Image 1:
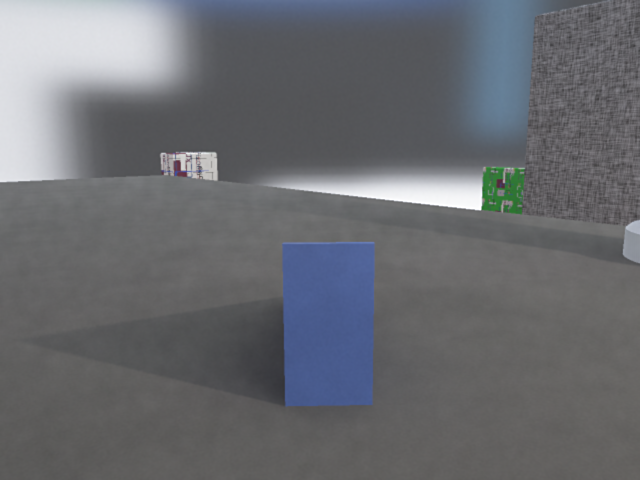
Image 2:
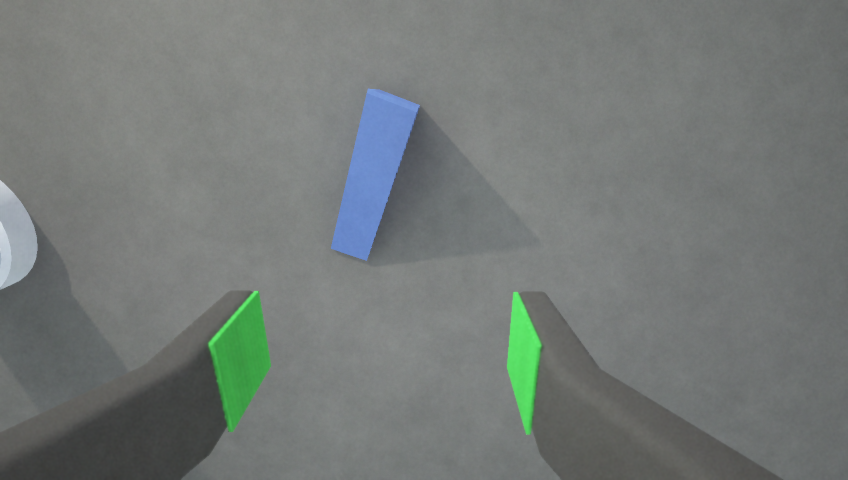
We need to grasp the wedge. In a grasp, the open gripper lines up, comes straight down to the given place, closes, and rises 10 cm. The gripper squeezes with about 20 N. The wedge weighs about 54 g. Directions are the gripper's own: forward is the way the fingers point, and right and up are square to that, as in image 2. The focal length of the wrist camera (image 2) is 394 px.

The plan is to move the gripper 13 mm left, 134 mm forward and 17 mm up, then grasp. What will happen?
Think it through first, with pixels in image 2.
Open fingertips: [331, 166] and [440, 166]
Their height above the table: 18 mm
Way in: clear.
The fingers overlap it by 19 mm from their tips.
Width at the pads: 30 mm
Once gripped, the pads press on it head-on.
Weight: about 54 g
Center of mass: [377, 161], 2 mm horizontally from the middle of where it's gripped
The pads can hold that.
Answer: It's held firmly, and lifts cleanly.

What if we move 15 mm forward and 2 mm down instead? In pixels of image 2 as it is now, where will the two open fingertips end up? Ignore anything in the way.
[286, 306] and [499, 307]

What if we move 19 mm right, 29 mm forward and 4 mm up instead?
[359, 266] and [552, 267]

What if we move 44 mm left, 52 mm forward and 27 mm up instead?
[185, 179] and [358, 179]

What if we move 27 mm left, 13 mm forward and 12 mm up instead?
[176, 262] and [400, 263]

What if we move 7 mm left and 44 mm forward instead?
[294, 259] and [465, 260]

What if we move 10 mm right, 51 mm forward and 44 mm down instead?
[355, 351] and [503, 352]

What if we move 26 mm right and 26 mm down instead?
[375, 412] and [600, 414]
